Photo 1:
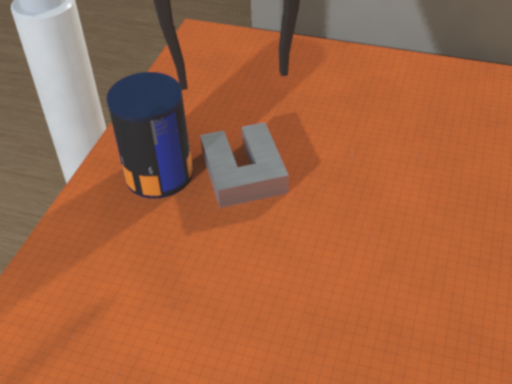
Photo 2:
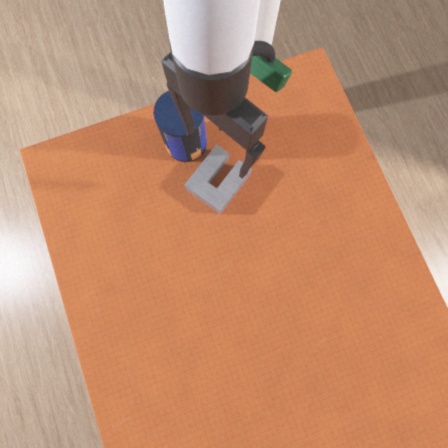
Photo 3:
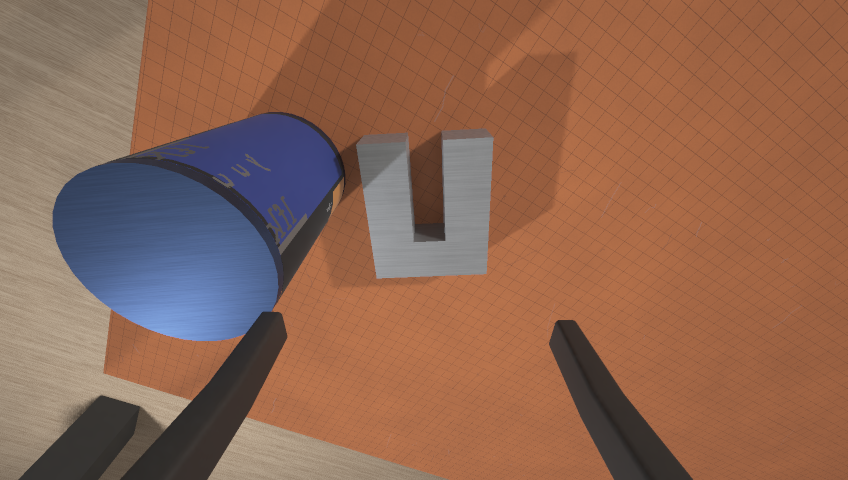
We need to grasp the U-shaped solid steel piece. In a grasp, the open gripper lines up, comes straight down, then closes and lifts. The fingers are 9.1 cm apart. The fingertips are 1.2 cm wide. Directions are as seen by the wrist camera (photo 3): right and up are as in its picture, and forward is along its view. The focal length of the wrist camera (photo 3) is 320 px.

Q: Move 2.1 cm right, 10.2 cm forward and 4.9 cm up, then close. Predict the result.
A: A finger hits the U-shaped solid steel piece on the way in.

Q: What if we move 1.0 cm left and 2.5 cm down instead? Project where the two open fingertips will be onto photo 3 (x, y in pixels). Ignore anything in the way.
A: [255, 400] and [522, 407]

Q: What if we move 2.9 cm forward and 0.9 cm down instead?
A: [314, 328] and [525, 334]

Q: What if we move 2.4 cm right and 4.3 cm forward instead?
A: [375, 301] and [566, 306]

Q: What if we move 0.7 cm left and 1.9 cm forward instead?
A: [287, 312] and [514, 319]
